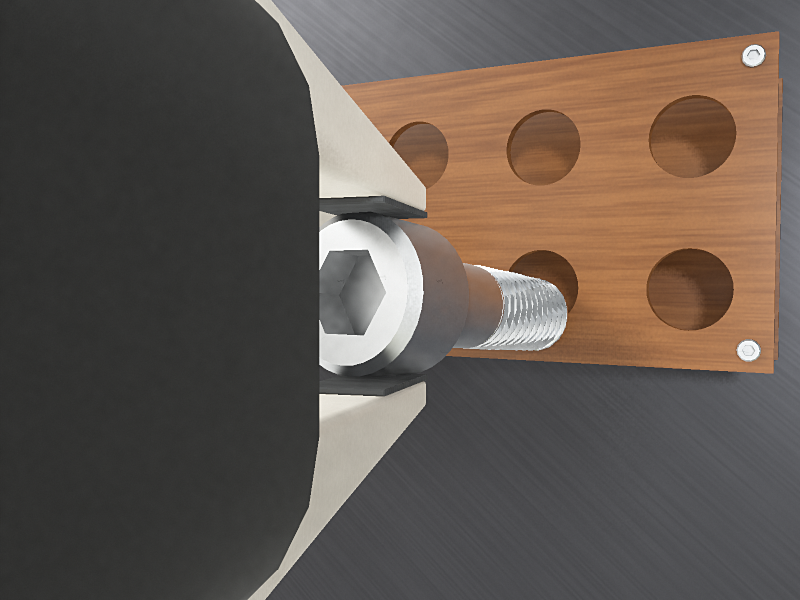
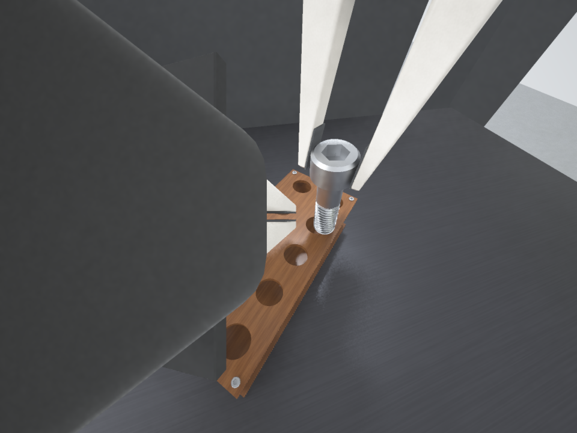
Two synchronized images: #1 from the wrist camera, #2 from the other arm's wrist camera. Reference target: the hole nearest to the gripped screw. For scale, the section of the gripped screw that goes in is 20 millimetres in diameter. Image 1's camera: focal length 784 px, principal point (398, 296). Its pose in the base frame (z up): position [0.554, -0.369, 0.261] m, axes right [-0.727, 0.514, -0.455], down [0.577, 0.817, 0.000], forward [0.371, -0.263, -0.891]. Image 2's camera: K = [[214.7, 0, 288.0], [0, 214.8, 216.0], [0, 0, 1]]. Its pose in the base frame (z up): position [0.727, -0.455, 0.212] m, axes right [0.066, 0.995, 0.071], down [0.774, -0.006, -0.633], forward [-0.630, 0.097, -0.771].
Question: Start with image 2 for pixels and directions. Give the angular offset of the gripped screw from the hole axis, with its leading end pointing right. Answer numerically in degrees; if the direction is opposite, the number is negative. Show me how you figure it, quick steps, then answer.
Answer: Leading end at (324, 226)
50 mm back along its center line: (329, 189)
If it were straight, that would be at (337, 186)
The difference has a component of 6.2 px left
At about 1.34 px/mm, that's 6.2 / 1.34 = 4.6 mm
Its rear end leans asin(4.6 / 50) = 5° that way, so its leading end points right
Answer: 5
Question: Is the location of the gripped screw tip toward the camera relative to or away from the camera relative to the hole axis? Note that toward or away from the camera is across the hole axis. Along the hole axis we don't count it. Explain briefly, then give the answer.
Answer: Image 2: leading end at (324, 226), hole at (316, 225)
Image 1: leading end at (535, 314), hole at (540, 287)
Let g be the gap along the axis, d the offset away from image 2's camera, and s the offset to the right in image 2
s ≈ 7.1 mm
In image 2 it looks 1.0 mm out along the axis: 0.63 g + 0.78 d - 0.02 s = 1.0
In image 1 it looks 1.2 mm out along the axis: 0.29 g - 0.93 d - 0.24 s = 1.2
Solving: g = 4.1 mm, d = -1.8 mm
Answer: toward
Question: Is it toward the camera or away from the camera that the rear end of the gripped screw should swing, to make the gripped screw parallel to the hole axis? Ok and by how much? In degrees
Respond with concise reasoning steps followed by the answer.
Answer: Leading end at (324, 226)
50 mm back along its center line: (329, 189)
If it were straight, that would be at (337, 186)
The difference has a component of 4.5 px toward the camera
At about 0.88 px/mm, that's 4.5 / 0.88 = 5.1 mm
Its rear end leans asin(5.1 / 50) = 6° that way, so its leading end points away from the camera
Answer: 6° away
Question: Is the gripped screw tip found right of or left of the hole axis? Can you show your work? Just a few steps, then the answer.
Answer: Leading end at (324, 226), hole at (316, 225)
Gap along the axis ≈ 4.1 mm
Pushed straight in, it lands at (323, 228)
Its miss has a component of 7.4 px right
Scale that way ≈ 1.05 px/mm
Offset = 7.4 / 1.05 = 7.0 mm
Answer: right
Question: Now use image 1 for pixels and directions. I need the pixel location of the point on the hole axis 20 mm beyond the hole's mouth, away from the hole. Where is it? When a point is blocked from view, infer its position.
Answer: (517, 287)
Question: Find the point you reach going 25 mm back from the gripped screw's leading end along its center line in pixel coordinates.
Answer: (493, 309)
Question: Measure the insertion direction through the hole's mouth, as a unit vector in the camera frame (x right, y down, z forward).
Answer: [0.45, 0.00, 0.89]
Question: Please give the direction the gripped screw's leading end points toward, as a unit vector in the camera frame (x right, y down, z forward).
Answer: [0.56, 0.07, 0.83]
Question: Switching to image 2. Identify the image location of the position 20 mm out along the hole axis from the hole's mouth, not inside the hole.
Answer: (320, 211)
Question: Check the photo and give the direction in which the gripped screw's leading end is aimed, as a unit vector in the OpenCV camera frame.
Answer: [0.05, 0.58, 0.81]
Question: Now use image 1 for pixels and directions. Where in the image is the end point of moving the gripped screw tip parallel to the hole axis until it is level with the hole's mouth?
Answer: (539, 314)
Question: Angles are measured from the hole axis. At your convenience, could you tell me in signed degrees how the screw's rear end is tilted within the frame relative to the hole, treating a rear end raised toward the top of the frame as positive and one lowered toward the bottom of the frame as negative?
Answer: +4°
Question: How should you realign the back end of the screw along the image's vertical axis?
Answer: Tilt it down
